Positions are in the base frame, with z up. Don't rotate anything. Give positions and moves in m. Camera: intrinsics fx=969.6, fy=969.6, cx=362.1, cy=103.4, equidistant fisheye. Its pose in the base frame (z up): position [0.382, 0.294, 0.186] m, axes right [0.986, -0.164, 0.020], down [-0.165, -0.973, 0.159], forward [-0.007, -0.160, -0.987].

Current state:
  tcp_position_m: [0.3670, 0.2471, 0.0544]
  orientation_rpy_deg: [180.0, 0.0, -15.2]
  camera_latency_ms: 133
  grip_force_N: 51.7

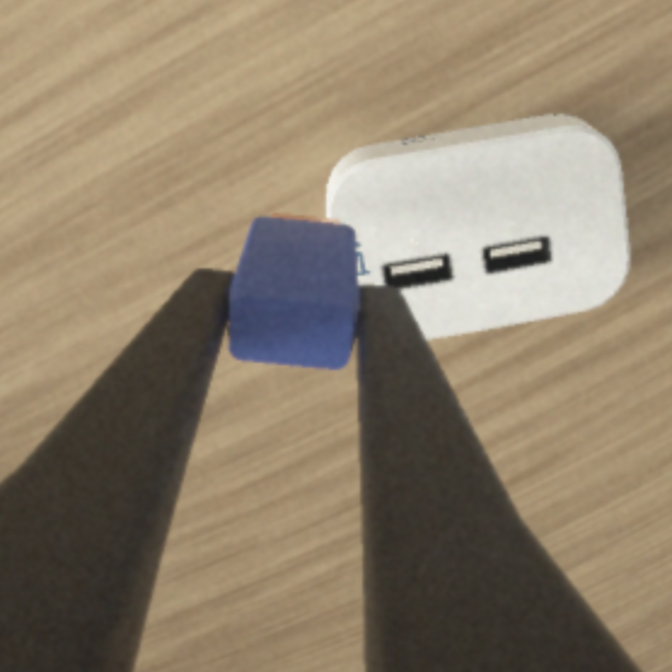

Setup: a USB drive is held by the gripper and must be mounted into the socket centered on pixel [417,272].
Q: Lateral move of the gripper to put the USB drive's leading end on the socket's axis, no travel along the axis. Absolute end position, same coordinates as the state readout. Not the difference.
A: [0.3855, 0.2325, 0.0544]

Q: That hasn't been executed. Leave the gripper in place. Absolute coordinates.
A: [0.3670, 0.2471, 0.0544]
